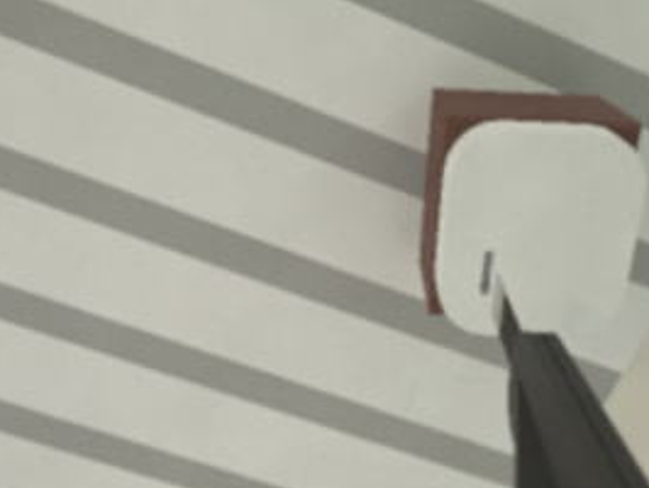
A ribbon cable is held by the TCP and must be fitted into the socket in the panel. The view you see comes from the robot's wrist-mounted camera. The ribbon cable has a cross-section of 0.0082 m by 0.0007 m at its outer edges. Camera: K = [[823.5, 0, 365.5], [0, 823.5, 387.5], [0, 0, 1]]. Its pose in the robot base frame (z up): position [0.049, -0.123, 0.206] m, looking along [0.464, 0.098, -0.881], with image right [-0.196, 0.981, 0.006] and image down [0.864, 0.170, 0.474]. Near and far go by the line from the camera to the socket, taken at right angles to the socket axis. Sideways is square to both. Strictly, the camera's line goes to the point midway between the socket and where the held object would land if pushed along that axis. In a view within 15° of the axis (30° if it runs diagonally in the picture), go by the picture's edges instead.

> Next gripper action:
It's lined up and straight, so slide it straight in.

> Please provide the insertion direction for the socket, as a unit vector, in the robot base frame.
[0.00, 0.00, -1.00]

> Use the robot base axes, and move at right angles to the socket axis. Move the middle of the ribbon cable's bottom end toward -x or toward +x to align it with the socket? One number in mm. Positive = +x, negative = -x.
0.0

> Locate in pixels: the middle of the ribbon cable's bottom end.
(495, 294)

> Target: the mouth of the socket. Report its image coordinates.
(487, 274)

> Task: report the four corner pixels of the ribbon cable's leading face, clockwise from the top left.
(495, 274), (499, 274), (494, 314), (490, 313)

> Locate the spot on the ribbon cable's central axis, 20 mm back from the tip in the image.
(511, 338)

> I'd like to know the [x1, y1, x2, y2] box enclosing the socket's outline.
[479, 251, 494, 295]

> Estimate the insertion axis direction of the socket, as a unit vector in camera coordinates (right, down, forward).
[-0.01, -0.47, 0.88]

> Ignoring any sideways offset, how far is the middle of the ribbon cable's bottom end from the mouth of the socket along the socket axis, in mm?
11.2 mm

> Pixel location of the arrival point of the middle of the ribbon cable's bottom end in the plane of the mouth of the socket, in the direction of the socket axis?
(487, 274)
